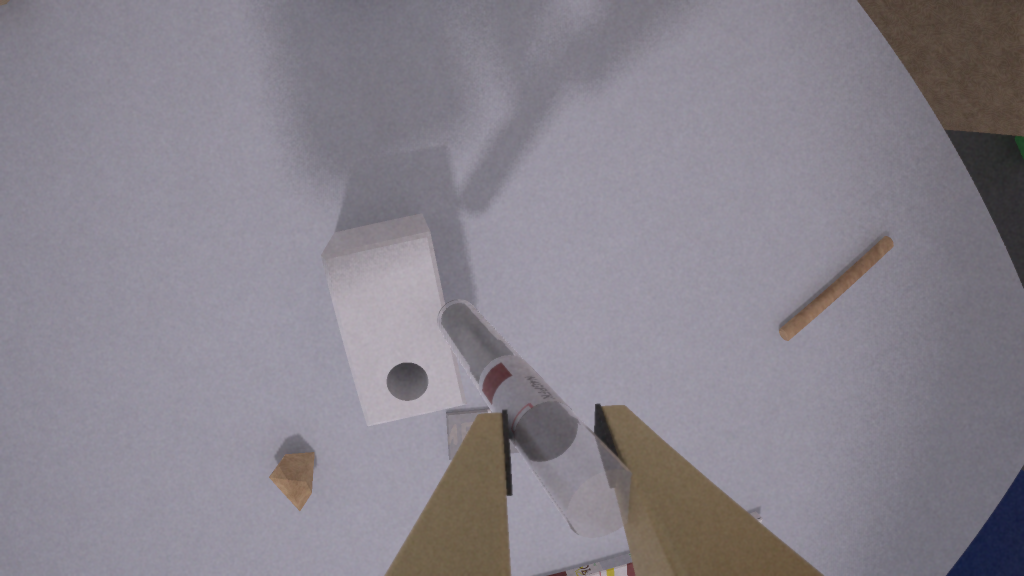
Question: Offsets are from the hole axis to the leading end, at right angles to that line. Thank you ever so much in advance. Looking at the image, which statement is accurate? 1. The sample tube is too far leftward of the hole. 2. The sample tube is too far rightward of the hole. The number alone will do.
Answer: 2
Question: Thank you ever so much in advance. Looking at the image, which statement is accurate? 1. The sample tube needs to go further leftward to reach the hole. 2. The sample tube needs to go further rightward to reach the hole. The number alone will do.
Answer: 1
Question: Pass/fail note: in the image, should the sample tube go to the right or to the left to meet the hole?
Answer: To the left
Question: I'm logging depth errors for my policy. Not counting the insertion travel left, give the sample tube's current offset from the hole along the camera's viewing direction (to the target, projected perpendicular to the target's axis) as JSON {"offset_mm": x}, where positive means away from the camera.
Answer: {"offset_mm": -17.9}
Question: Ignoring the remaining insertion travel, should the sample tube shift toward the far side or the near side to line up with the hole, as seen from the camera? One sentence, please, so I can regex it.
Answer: It should shift toward the far side.
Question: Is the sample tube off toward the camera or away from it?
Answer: toward
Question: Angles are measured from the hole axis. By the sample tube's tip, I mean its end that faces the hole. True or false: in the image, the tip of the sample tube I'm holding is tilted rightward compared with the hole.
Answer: False
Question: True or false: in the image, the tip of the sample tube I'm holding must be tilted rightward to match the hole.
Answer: True
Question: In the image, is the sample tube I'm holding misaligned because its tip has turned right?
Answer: No
